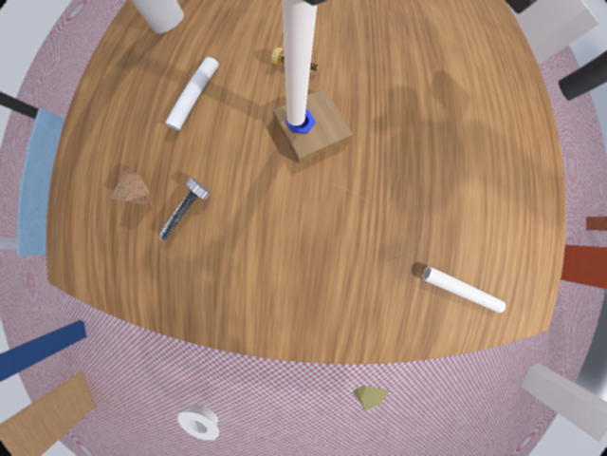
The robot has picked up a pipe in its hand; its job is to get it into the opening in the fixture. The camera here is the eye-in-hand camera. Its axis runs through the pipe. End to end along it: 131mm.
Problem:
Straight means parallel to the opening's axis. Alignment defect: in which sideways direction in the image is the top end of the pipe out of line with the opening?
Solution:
Right
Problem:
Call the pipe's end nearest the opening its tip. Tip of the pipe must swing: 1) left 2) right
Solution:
2
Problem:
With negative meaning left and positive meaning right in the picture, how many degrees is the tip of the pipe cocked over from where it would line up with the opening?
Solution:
-1.8°
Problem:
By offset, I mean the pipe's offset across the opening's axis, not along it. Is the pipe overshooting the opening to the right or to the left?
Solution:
left
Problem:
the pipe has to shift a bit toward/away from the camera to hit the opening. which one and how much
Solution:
away, 2.5 mm
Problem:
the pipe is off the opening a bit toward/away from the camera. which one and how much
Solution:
toward, 2.5 mm
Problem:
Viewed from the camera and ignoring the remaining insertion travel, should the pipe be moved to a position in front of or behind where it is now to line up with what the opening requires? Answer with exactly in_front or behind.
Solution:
behind
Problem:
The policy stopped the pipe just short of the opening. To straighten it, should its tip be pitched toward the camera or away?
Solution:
Its tip should be pitched away from the camera.
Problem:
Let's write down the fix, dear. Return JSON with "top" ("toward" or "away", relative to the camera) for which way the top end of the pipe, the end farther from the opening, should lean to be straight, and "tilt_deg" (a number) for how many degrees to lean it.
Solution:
{"top": "toward", "tilt_deg": 1.5}
